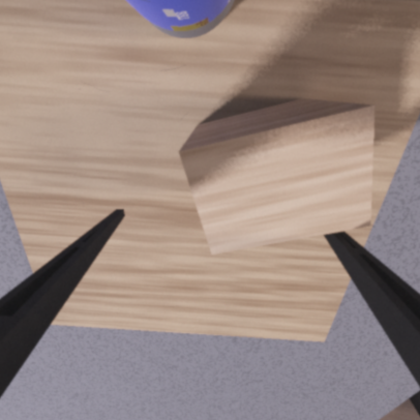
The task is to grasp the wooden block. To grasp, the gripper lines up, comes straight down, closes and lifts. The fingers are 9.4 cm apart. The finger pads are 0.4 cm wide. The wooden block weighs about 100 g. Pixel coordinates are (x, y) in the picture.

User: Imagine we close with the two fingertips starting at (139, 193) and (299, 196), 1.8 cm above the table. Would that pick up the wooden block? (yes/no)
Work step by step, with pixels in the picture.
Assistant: Way in: clear.
The fingers overlap it by 4.1 cm from their tips.
They meet a corner or a slope.
That's too steep for friction to hold.
Answer: no
